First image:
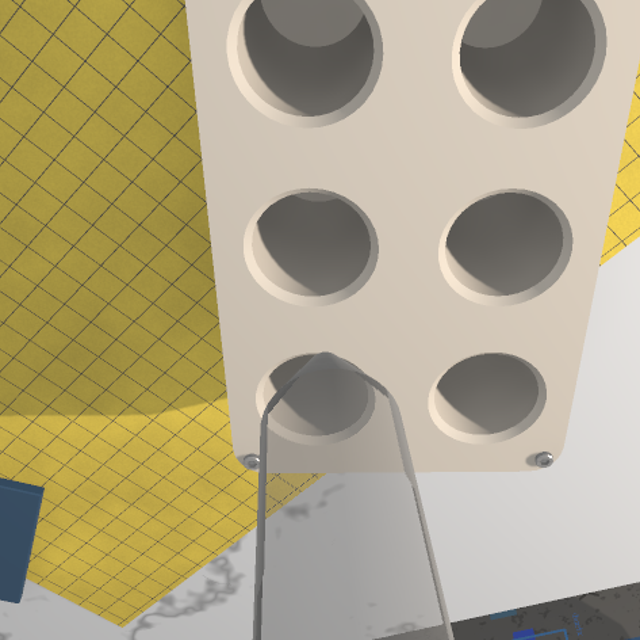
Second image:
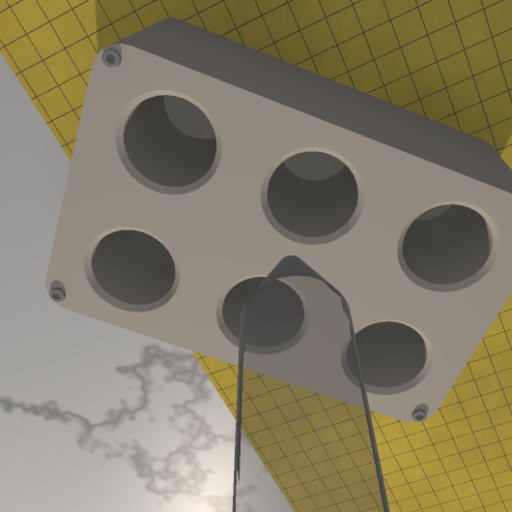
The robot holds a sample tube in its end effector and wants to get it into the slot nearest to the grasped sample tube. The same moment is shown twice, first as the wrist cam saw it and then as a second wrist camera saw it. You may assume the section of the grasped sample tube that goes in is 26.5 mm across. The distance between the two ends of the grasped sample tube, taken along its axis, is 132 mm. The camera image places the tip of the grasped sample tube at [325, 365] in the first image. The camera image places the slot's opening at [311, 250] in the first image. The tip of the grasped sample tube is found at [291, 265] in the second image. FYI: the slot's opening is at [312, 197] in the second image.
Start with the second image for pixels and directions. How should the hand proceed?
Swing the sample tube's back end 6° to the left and 6° nearer to the camera, pivoting on its tip. Move the sample tube 4.8 mm to the right and 3.1 mm nearer to the camera. Then guide it straight in.
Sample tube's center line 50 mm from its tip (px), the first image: [341, 525]
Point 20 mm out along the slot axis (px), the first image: [308, 292]
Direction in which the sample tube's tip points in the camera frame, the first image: [-0.10, -0.44, 0.89]
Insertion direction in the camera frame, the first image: [-0.02, -0.55, 0.83]
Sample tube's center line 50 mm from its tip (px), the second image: [301, 403]
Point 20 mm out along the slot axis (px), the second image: [311, 222]
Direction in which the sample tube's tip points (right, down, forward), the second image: [-0.04, -0.55, 0.83]
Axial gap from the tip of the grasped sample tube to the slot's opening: 43.1 mm
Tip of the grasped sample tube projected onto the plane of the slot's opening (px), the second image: [297, 205]
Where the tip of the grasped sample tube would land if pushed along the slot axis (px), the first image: [328, 262]
